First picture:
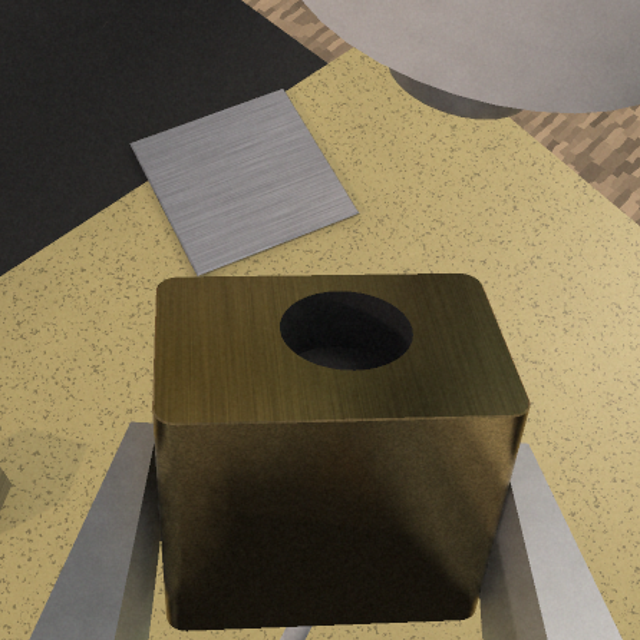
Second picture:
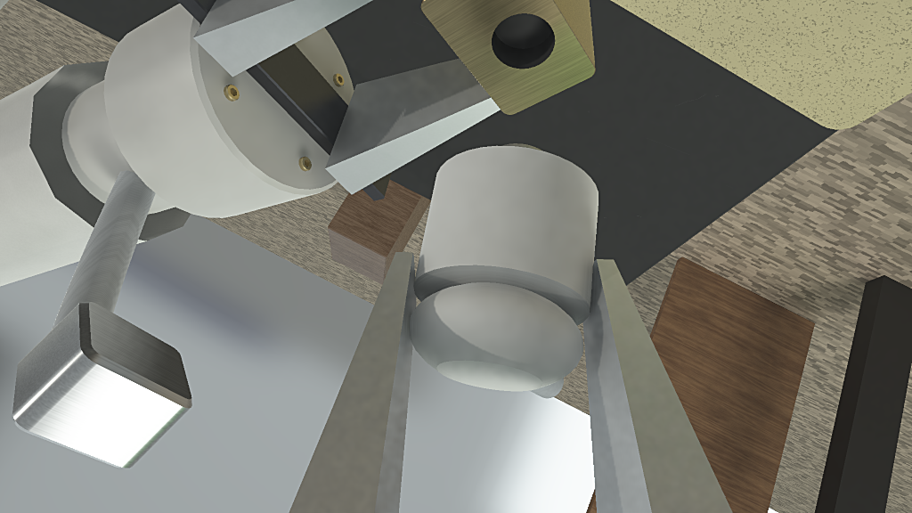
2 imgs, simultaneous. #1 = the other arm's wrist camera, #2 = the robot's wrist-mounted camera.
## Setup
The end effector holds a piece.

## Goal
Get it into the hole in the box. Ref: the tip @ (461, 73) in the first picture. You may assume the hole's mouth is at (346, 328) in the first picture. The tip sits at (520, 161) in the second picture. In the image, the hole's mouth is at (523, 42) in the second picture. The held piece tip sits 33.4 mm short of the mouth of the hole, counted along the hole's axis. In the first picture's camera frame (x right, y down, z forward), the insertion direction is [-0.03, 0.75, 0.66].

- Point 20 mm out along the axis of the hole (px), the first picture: (360, 178)
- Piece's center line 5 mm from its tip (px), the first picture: (477, 25)
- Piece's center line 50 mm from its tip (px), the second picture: (490, 370)
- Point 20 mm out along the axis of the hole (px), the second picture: (522, 93)
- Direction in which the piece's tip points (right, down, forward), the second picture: [0.16, -0.90, 0.41]
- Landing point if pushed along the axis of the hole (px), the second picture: (522, 72)
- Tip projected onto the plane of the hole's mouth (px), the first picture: (416, 352)

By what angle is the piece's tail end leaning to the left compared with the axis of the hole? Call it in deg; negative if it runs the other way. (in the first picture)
-8.7

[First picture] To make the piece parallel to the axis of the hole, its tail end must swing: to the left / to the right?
Left

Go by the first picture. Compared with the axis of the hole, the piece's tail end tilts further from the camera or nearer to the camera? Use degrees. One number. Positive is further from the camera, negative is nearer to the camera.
-9.2

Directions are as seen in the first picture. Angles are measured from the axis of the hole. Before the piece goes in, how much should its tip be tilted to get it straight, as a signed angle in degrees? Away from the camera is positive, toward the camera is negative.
-9.2°

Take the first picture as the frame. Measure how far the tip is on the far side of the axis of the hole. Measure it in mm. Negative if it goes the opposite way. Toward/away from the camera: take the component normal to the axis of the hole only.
-3.0

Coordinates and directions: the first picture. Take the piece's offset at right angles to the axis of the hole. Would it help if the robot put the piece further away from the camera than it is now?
Yes

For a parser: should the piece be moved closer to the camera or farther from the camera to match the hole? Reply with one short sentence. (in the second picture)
It should be moved closer to the camera.

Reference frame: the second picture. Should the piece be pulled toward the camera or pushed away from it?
pulled
